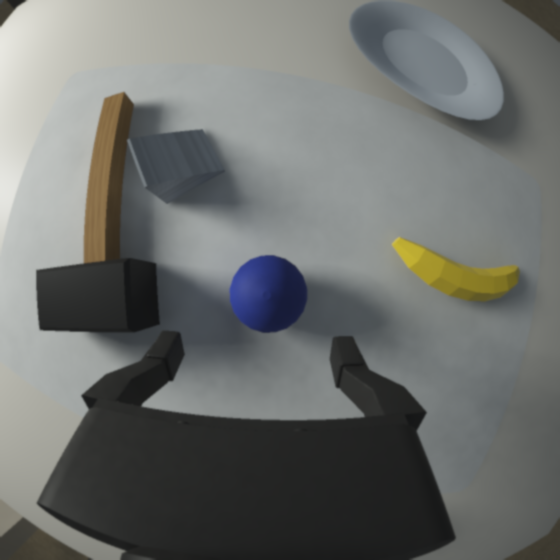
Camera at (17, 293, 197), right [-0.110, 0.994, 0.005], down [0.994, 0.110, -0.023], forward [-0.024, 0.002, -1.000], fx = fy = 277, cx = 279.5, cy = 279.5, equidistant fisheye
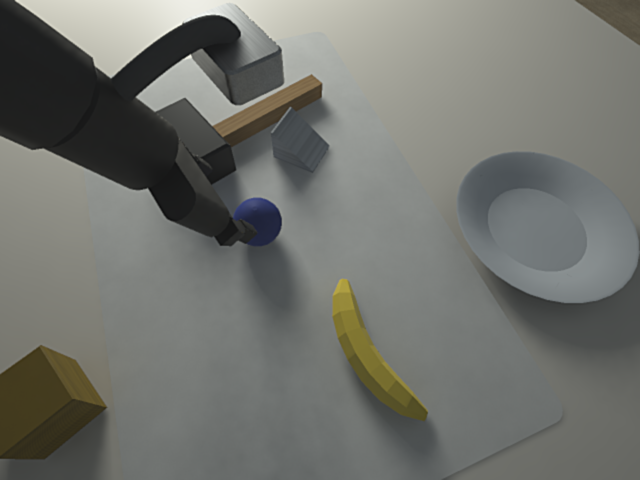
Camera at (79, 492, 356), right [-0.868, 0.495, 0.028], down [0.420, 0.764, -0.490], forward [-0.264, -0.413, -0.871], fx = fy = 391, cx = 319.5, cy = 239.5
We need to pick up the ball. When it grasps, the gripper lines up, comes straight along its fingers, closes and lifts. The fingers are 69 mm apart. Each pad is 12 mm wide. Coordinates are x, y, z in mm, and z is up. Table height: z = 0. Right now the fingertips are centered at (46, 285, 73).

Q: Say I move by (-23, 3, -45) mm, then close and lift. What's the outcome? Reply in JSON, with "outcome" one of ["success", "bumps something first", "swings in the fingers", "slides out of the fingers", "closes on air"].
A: {"outcome": "success"}

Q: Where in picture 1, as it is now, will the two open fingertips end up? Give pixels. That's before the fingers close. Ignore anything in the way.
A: (214, 293) and (326, 295)

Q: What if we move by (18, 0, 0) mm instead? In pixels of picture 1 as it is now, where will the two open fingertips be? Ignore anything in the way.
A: (181, 378) and (325, 384)

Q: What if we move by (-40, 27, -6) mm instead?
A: (249, 266) and (390, 270)

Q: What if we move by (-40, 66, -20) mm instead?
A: (325, 275) and (438, 278)

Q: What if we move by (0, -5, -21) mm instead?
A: (186, 334) and (314, 339)
